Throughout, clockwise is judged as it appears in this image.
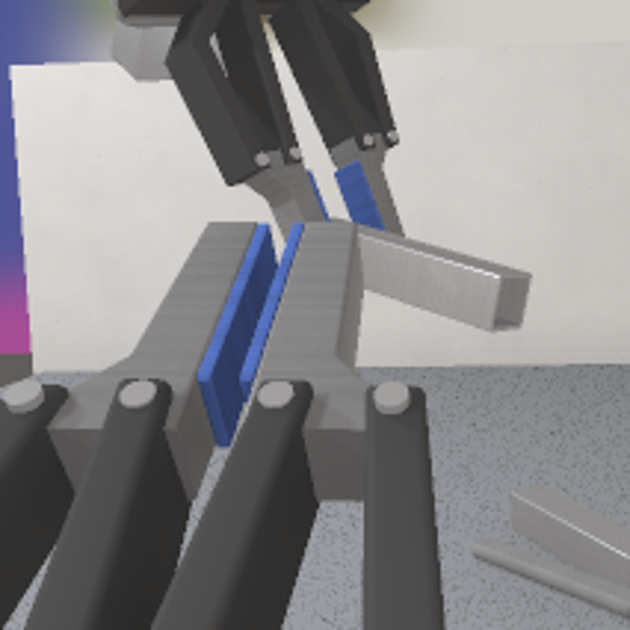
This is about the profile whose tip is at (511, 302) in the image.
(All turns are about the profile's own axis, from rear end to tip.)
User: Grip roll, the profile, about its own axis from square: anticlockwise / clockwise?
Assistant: Clockwise
